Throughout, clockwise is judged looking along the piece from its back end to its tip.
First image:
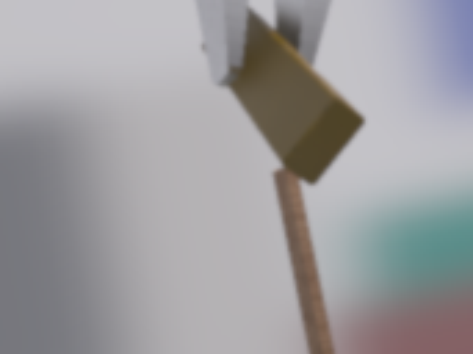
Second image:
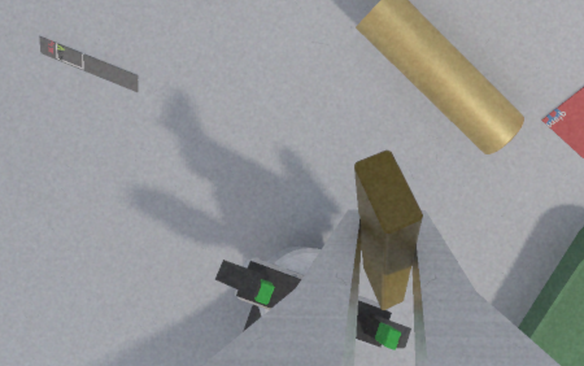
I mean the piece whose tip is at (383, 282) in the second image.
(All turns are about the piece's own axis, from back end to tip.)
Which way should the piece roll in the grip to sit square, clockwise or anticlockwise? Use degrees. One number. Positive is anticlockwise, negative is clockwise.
-25

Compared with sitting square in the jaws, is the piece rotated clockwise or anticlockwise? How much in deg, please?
25° anticlockwise
